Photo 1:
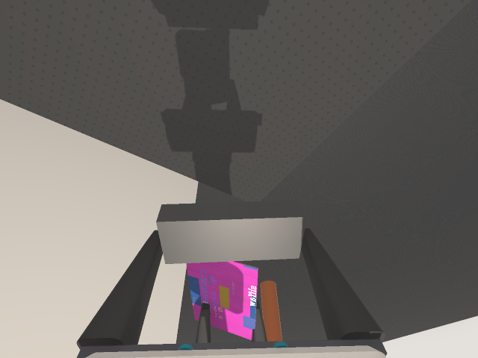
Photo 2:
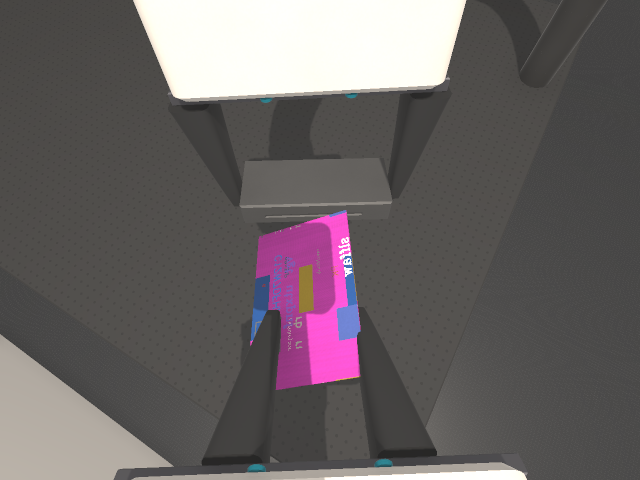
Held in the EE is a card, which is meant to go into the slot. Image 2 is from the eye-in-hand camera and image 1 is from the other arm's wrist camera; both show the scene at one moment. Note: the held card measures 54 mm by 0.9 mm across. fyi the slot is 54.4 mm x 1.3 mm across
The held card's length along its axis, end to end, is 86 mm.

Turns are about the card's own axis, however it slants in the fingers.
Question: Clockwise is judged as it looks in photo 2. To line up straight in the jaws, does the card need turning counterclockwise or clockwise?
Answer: clockwise
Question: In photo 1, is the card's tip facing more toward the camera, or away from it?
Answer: toward
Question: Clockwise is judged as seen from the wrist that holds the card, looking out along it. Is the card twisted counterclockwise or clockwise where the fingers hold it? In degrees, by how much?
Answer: 23° counterclockwise
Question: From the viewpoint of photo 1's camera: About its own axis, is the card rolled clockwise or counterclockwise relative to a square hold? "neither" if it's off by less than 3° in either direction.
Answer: clockwise
